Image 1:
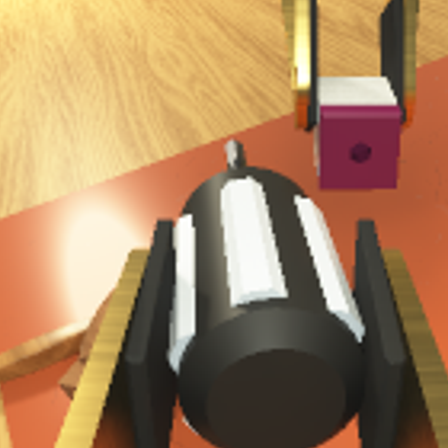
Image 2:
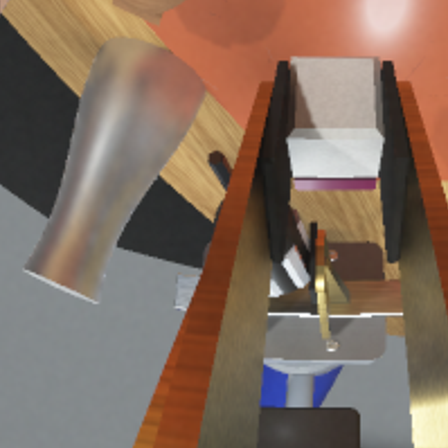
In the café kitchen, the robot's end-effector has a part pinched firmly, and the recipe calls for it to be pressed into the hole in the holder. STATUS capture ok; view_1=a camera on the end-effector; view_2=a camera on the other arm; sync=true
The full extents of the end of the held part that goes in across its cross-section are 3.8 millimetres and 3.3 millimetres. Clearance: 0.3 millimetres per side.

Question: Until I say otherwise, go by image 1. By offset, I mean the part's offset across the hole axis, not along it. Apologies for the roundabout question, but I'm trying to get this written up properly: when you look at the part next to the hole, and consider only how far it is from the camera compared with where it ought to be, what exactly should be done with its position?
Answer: Move it farther from the camera
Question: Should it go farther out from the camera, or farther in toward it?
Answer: Farther out from the camera, 4 mm.
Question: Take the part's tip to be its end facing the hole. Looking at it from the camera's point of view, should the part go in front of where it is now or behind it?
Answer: behind
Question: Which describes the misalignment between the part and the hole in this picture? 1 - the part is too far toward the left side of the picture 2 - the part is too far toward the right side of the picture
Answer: 1
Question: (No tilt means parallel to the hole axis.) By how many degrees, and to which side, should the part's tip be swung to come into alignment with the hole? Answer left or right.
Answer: 6 degrees, right
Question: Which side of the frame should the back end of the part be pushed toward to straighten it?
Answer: Left
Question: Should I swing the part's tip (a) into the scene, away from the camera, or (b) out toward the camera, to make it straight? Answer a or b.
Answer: b
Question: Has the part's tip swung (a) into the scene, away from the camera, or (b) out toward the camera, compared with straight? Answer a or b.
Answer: a
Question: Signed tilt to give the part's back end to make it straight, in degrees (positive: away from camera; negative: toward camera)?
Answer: +2°
